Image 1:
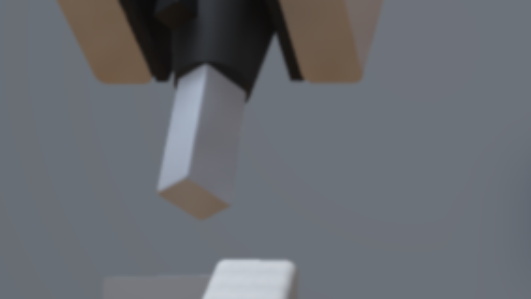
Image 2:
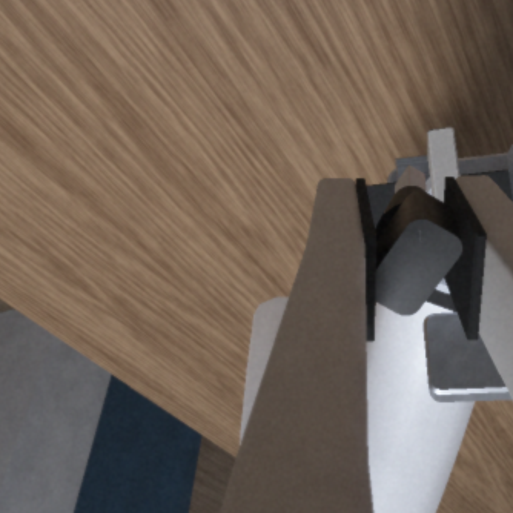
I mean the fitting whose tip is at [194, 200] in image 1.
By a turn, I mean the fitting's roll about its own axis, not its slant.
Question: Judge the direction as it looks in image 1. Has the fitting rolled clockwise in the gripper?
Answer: no
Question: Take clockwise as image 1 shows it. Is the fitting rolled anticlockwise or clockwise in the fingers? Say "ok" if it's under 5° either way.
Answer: anticlockwise
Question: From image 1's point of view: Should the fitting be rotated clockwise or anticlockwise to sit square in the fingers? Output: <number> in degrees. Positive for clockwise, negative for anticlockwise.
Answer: 30
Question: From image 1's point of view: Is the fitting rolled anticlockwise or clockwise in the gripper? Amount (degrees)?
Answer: anticlockwise, 30°
